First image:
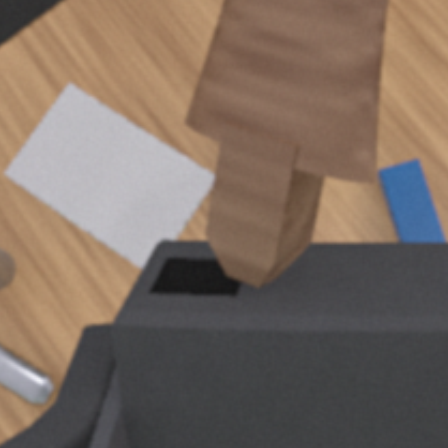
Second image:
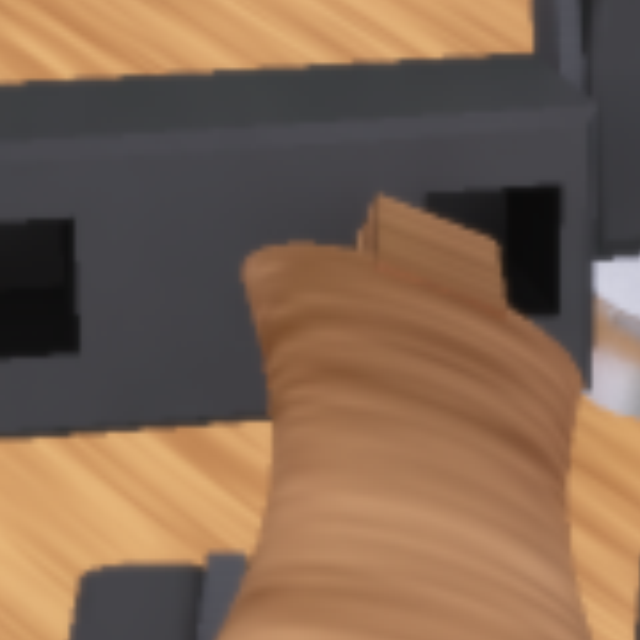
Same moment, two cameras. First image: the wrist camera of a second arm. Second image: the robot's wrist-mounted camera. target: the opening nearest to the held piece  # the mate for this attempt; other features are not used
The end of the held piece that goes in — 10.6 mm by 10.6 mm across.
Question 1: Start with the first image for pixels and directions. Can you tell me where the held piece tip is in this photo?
[252, 276]

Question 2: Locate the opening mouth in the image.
[200, 275]

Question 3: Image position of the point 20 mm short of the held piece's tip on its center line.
[278, 136]

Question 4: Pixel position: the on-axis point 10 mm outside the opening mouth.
[195, 208]

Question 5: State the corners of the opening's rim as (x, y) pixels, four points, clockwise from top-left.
[166, 257], [249, 259], [237, 296], [147, 293]

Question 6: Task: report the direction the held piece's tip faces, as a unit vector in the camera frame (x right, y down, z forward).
[-0.20, 0.96, 0.19]

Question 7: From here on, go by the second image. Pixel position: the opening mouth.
[493, 255]

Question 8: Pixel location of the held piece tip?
[410, 248]

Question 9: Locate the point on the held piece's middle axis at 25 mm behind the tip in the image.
[416, 367]

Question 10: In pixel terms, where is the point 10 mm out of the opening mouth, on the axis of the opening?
[524, 292]

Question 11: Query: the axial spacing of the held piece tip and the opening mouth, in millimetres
0.8

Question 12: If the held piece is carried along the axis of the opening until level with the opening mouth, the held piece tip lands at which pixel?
[408, 245]

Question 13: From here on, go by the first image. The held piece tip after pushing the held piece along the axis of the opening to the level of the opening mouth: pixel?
[252, 281]

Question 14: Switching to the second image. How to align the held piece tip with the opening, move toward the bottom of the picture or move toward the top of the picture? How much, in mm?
1.4 mm down

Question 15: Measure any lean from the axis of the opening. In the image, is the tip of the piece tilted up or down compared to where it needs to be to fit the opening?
up

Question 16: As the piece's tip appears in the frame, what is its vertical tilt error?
Tip tilted up

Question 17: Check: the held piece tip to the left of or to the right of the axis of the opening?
left

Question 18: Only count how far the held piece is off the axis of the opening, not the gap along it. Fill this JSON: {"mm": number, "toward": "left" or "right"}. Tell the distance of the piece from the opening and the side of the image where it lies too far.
{"mm": 7.6, "toward": "left"}

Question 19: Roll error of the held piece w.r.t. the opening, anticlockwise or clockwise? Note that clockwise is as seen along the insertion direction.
clockwise

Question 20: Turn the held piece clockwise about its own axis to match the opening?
no

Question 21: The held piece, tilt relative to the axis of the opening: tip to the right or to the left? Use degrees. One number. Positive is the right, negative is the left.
11.8

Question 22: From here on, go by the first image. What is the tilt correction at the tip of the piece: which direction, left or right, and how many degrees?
Right, 12.1°

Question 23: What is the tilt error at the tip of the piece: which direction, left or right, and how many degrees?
Left, 12.1°
